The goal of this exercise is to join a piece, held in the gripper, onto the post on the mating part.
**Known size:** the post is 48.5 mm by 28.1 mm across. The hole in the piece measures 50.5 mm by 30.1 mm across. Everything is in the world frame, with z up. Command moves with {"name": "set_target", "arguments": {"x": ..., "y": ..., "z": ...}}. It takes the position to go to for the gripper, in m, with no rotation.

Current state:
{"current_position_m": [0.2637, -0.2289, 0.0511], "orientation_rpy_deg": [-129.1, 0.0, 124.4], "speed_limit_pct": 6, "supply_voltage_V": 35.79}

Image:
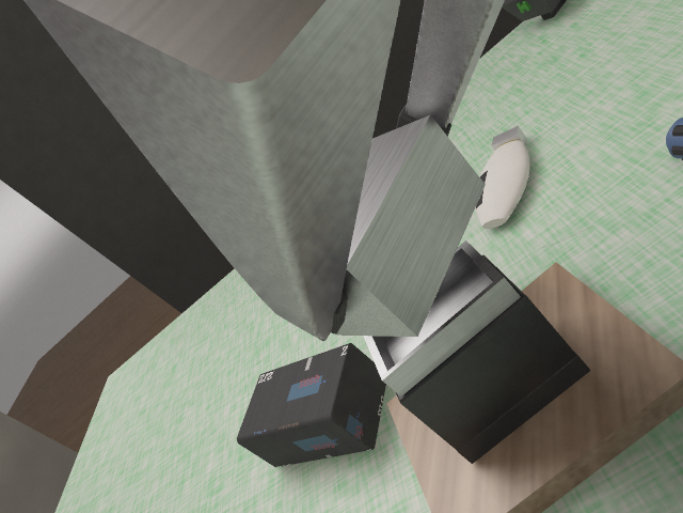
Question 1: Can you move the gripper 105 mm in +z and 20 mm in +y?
{"name": "set_target", "arguments": {"x": 0.2637, "y": -0.2089, "z": 0.1561}}

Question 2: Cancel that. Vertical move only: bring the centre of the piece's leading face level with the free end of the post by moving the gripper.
{"name": "set_target", "arguments": {"x": 0.2637, "y": -0.2289, "z": 0.0337}}
